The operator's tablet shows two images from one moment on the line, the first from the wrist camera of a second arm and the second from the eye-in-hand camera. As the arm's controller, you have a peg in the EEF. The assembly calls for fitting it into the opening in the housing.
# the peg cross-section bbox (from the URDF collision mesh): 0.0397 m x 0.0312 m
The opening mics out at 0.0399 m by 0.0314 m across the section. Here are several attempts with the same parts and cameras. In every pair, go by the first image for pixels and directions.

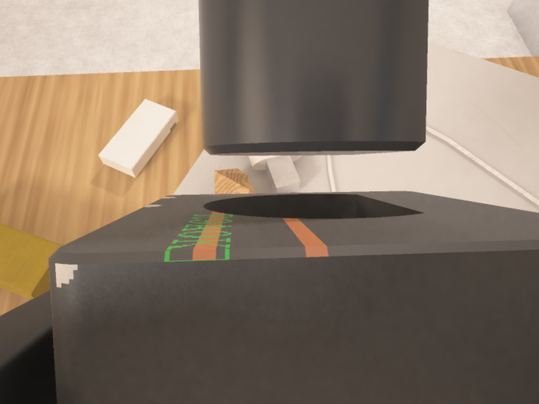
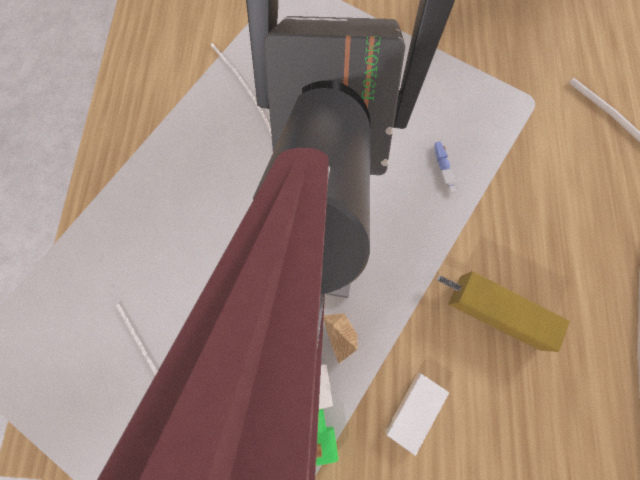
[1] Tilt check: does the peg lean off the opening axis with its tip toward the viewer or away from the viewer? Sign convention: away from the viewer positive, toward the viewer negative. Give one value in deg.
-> 0
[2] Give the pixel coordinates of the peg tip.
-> (319, 153)
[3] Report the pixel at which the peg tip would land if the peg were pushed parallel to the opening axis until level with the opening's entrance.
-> (319, 202)

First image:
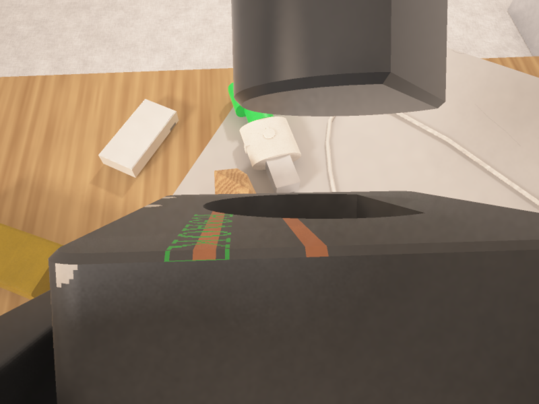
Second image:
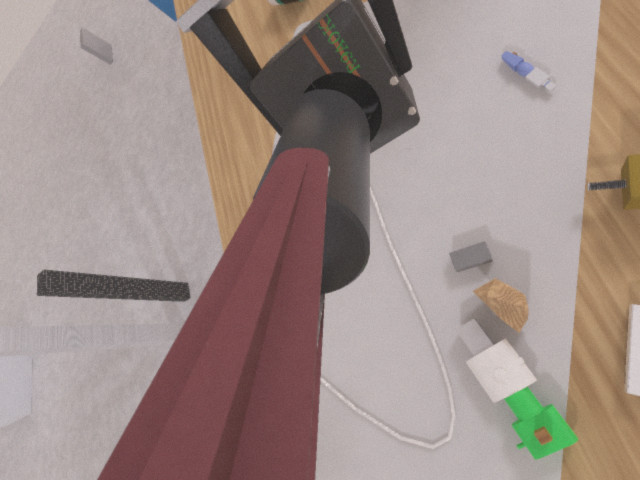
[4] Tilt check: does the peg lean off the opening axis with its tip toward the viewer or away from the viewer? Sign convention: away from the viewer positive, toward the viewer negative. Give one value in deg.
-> 0
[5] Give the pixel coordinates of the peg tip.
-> (353, 104)
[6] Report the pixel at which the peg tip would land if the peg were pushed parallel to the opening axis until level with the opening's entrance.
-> (353, 203)

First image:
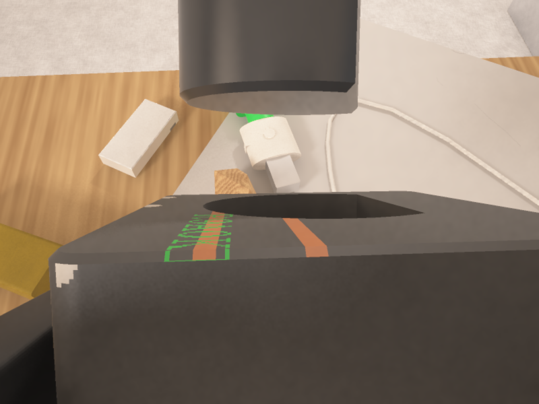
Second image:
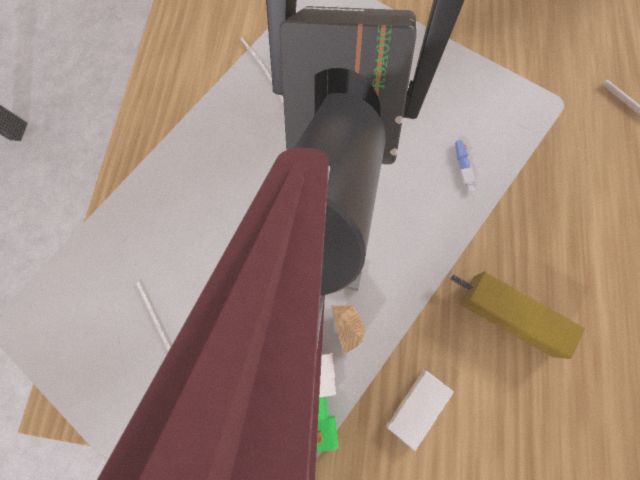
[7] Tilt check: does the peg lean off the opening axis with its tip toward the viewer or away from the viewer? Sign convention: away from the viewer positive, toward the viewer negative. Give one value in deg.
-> +1
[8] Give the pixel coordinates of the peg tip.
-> (292, 105)
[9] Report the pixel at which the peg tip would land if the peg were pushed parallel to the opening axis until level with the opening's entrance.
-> (293, 200)
